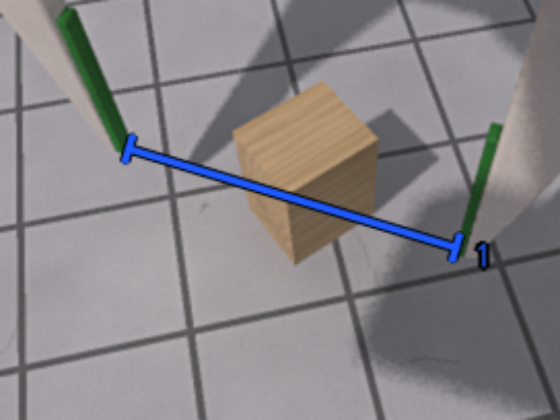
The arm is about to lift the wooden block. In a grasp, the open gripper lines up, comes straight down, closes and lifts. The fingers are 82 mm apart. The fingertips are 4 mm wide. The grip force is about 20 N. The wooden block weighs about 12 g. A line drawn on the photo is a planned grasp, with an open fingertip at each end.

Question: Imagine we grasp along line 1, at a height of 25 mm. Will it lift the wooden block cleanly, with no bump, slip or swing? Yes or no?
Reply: No
